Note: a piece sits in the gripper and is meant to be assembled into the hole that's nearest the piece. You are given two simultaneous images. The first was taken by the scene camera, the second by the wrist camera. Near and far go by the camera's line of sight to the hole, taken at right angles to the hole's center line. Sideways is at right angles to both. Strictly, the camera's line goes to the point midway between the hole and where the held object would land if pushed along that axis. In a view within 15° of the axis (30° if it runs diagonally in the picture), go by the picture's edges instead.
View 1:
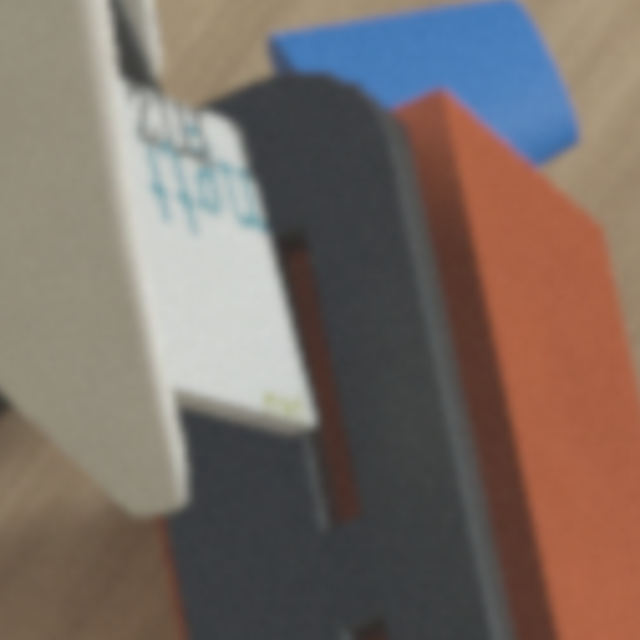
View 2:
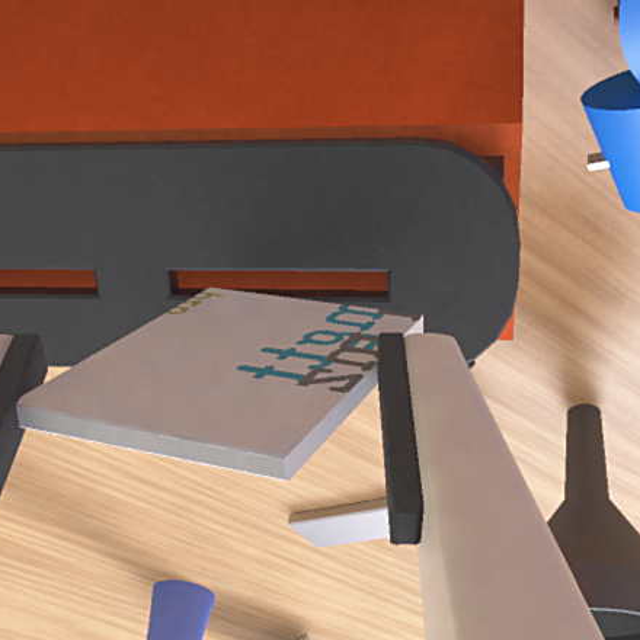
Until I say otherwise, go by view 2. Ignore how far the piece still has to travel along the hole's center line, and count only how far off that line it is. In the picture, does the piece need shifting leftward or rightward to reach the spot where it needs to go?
It needs shifting leftward.
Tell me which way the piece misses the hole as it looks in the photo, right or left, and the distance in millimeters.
Right, 5.5 millimeters
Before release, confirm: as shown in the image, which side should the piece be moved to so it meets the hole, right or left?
Left
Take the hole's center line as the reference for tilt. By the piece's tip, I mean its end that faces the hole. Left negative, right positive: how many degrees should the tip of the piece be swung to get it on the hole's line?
-13°
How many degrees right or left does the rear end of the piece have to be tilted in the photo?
13° right.
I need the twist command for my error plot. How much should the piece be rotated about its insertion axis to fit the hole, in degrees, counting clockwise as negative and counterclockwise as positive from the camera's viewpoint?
2°
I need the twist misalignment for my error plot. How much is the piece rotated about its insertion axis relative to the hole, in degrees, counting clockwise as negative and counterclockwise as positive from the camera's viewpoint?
-2°
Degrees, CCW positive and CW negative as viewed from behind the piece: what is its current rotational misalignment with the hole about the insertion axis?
-2°
